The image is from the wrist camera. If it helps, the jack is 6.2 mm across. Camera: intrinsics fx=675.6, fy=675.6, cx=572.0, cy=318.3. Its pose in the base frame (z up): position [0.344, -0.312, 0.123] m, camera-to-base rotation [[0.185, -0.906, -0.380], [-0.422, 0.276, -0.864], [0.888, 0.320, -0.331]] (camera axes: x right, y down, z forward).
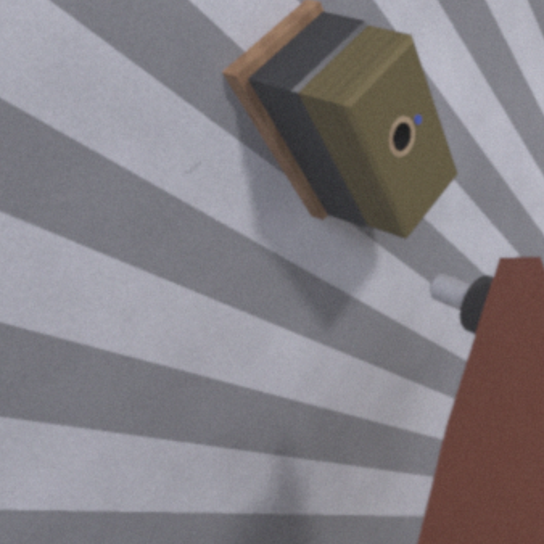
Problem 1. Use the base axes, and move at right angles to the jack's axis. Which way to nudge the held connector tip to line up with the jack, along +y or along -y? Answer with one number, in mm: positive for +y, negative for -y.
-13.3
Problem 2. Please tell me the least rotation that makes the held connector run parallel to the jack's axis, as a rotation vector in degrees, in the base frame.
[6, 0, 0]
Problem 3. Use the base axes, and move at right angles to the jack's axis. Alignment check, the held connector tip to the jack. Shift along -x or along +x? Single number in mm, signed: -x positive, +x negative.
-24.1
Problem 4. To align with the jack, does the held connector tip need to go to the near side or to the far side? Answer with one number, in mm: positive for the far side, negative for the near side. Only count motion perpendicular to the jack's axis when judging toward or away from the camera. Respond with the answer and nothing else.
4.9
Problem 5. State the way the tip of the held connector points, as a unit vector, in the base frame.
[-0.01, -0.10, -1.00]
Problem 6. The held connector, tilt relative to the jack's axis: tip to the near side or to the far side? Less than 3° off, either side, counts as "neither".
far side
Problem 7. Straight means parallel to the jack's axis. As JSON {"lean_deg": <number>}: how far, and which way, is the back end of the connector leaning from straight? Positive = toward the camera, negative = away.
{"lean_deg": 5}
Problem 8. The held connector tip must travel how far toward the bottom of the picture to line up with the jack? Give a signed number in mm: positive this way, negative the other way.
-27.1
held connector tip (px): [436, 285]
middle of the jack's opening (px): [402, 136]
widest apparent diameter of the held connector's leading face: 19 px
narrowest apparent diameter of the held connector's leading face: 11 px
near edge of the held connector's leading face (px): [430, 284]
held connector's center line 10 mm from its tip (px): [475, 301]
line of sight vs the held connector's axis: 54°
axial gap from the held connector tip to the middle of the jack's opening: 21.9 mm
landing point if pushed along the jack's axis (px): [351, 254]
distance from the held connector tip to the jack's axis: 27.5 mm
